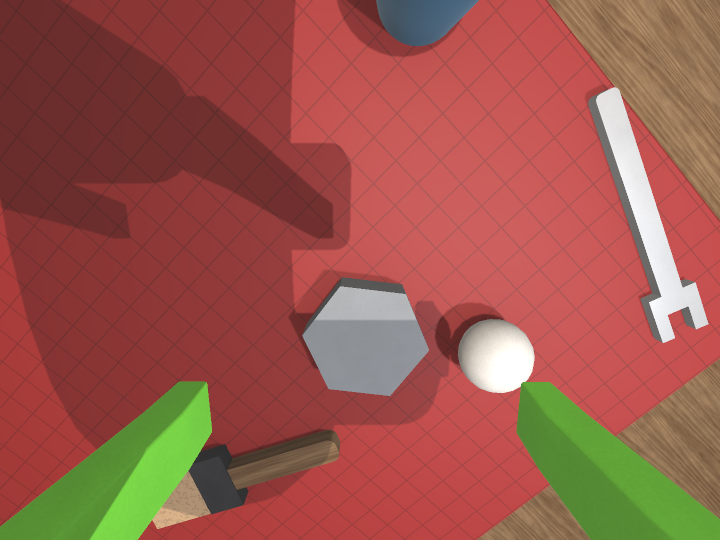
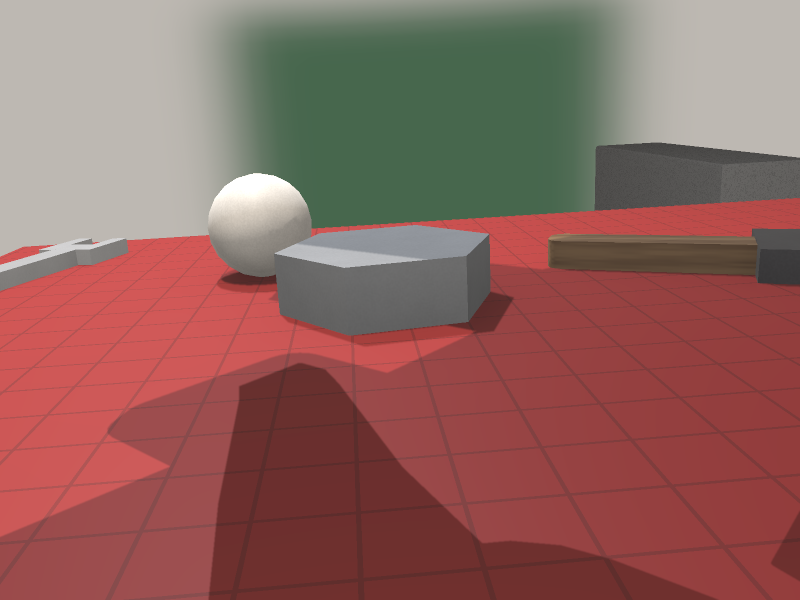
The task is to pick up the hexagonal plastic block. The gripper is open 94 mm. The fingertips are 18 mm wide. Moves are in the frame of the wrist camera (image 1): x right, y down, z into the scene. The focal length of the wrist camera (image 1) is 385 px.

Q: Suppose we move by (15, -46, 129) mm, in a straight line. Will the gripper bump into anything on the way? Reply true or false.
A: false
